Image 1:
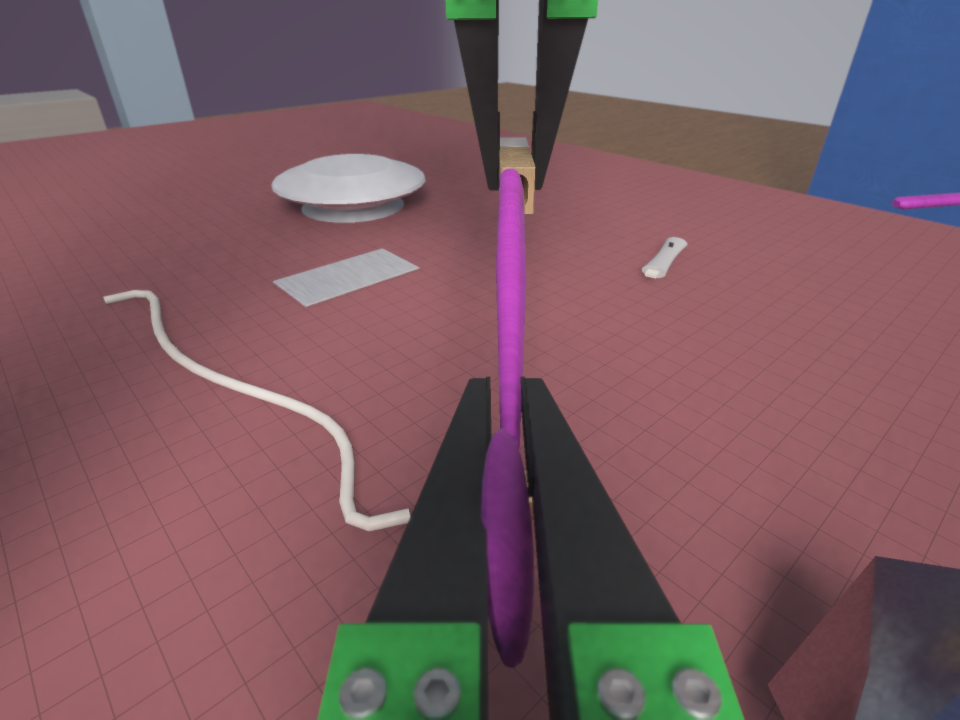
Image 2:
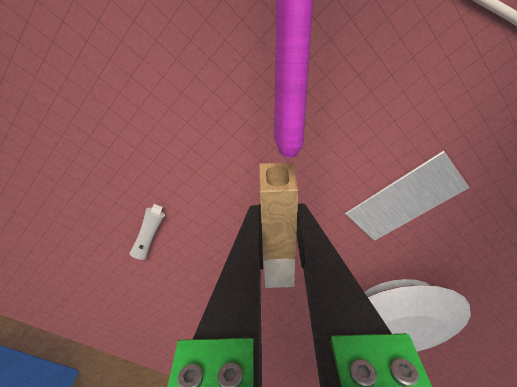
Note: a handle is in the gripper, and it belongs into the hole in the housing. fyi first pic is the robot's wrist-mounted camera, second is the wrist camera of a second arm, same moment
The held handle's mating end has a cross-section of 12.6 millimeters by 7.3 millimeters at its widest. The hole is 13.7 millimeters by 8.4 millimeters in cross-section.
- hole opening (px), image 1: (517, 191)
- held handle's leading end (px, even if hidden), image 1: (511, 180)
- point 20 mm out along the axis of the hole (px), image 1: (520, 207)
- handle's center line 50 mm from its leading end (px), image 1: (511, 254)
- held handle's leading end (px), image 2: (287, 153)
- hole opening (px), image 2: (277, 175)
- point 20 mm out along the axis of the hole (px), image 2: (276, 125)
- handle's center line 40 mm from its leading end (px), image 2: (294, 5)
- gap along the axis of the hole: 0.0139 m
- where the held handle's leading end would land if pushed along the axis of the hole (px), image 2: (287, 188)
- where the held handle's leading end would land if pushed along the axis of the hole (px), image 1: (510, 170)
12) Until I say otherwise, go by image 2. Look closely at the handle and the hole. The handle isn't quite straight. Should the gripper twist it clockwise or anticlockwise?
clockwise
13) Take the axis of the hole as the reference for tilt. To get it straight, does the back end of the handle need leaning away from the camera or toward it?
Toward the camera
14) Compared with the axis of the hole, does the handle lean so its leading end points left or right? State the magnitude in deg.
left, 2°
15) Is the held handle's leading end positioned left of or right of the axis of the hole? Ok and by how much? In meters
right, 0.0035 m
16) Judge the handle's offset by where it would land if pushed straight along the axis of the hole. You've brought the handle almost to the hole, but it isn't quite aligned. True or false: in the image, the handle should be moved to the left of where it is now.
True
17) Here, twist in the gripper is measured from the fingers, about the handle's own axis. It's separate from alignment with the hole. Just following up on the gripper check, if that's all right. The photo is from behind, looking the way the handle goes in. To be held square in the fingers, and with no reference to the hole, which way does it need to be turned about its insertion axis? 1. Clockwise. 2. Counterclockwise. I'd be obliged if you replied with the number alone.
1
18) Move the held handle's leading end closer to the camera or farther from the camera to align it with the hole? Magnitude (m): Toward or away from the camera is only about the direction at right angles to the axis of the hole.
farther, 0.0079 m
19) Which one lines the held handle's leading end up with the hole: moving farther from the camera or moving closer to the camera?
farther
